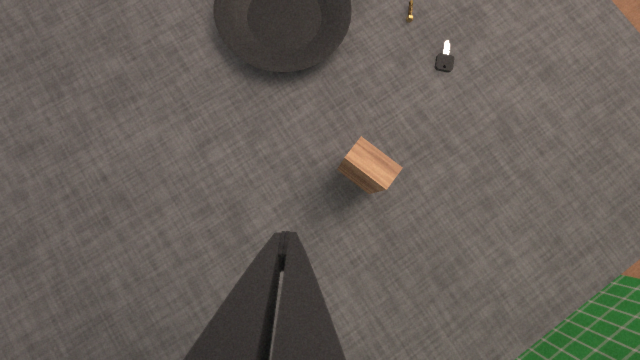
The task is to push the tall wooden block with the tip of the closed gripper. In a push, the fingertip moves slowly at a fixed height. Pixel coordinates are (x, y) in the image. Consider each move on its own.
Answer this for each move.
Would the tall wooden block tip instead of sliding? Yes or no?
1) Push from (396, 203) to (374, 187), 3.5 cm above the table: No
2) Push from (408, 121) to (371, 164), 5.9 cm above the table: Yes
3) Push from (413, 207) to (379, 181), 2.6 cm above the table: No
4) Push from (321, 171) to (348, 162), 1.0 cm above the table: No
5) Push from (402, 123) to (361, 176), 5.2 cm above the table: Yes
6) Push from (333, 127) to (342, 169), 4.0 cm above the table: No
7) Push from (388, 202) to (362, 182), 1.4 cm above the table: No
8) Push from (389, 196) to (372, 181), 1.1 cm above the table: No
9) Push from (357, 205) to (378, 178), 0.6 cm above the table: No
